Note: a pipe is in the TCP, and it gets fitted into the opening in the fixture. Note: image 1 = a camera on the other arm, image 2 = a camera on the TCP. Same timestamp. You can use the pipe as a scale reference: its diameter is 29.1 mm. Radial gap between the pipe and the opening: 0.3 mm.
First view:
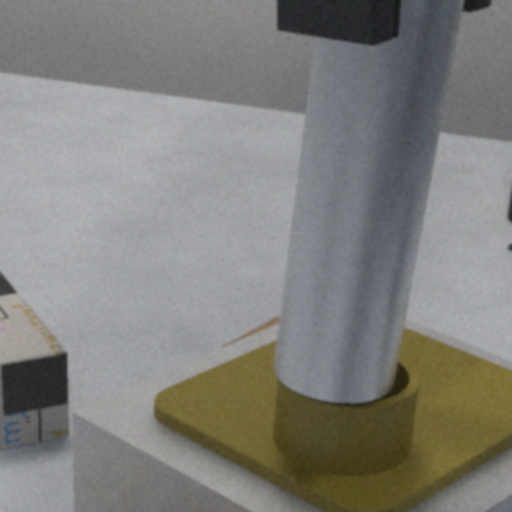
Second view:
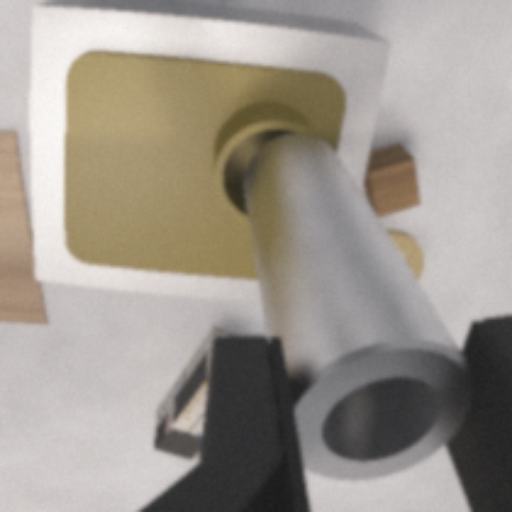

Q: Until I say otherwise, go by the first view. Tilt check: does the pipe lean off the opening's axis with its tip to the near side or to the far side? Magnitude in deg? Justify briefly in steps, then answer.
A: Tip at [333, 372]
50 mm back along its center line: [364, 174]
If it were straight, that would be at [352, 171]
The difference has a component of 1.4 px to the near side
At about 1.47 px/mm, that's 1.4 / 1.47 = 1.0 mm
Its rear end leans asin(1.0 / 50) = 1° that way, so its tip points to the far side
So: 1° to the far side
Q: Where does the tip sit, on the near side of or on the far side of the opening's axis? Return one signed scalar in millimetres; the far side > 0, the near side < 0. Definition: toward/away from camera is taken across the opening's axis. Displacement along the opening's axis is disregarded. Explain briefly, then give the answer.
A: The first view: tip at [333, 372], opening at [348, 373]
The second view: tip at [294, 182], opening at [273, 177]
Let g be the gap along the axis, d the offset away from the first view's camera, and s the offset to the right in the first view
s ≈ -3.6 mm
In the first view it looks -0.1 mm out along the axis: 0.89 g + 0.45 d = -0.1
In the second view it looks 5.3 mm across the axis (right is positive): -0.97 d - 0.23 s = 5.3
Solving: g = 2.2 mm, d = -4.6 mm
So: -4.6
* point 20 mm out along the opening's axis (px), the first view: [356, 298]
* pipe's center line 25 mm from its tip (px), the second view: [308, 219]
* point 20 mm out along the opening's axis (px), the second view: [282, 208]
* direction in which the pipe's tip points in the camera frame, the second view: [0.01, -0.30, 0.95]
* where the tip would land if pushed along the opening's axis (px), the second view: [293, 179]
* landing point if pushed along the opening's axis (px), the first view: [332, 380]
